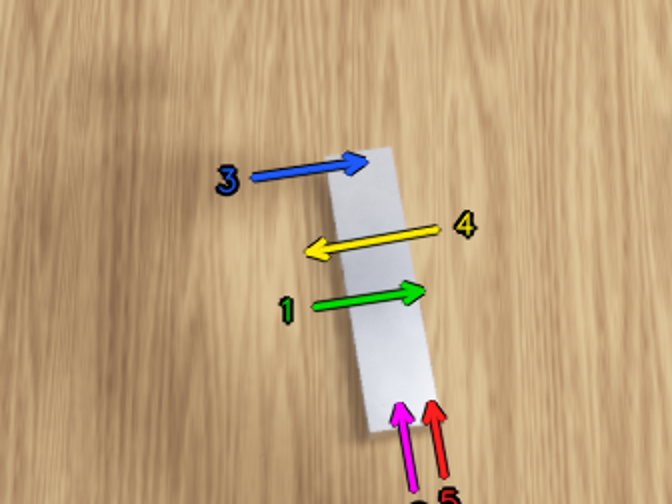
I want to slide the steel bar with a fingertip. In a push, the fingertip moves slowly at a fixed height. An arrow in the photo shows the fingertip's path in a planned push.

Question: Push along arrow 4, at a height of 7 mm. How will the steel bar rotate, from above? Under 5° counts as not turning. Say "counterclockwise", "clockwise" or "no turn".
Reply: counterclockwise
